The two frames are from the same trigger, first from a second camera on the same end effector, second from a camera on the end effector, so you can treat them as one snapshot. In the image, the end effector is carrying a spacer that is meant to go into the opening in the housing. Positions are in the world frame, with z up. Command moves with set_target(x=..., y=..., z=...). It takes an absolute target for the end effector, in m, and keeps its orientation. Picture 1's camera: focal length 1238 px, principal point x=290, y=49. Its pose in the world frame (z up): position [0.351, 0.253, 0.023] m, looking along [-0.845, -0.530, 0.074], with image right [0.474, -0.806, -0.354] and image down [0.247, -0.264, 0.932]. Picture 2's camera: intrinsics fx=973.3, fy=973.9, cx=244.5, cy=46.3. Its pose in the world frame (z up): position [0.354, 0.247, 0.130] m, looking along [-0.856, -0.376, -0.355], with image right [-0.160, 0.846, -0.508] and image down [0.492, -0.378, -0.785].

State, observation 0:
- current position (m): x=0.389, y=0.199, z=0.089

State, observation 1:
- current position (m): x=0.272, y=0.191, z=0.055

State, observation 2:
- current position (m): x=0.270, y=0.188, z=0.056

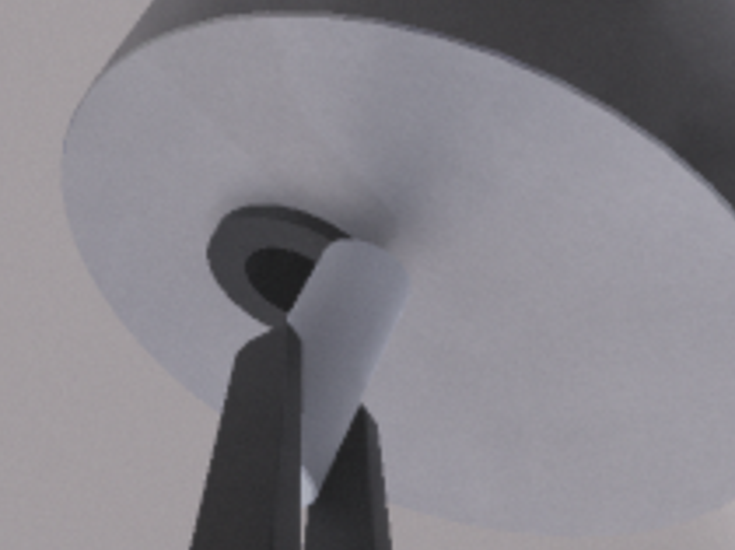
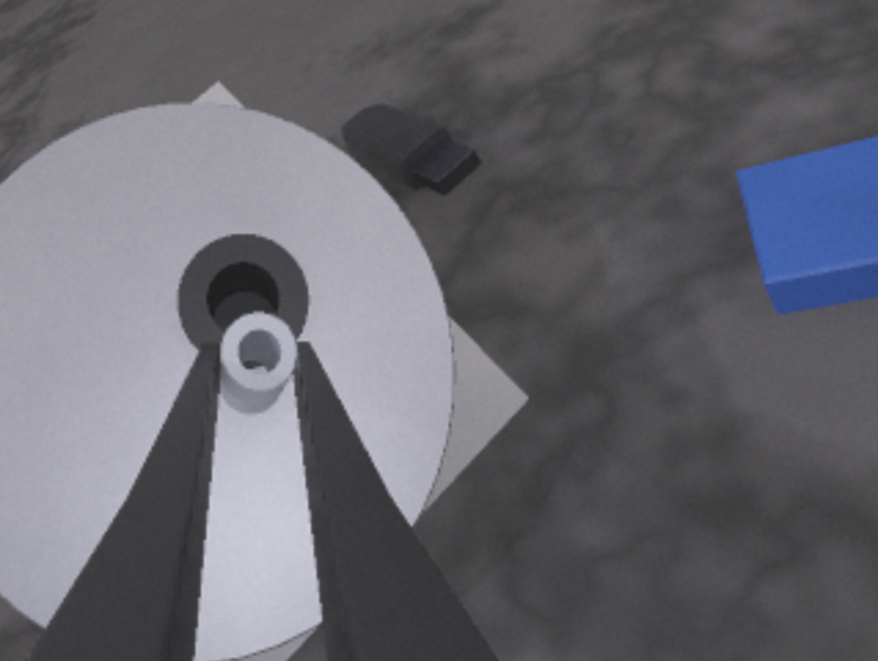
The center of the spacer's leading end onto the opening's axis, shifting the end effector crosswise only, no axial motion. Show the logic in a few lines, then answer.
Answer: Now at x=0.270, y=0.188, z=0.056
Move by x=-0.009, y=0.001, z=0.007
x: 0.270 - 0.009 = 0.261
y: 0.188 + 0.001 = 0.189
z: 0.056 + 0.007 = 0.063
Final answer: set_target(x=0.261, y=0.189, z=0.063)
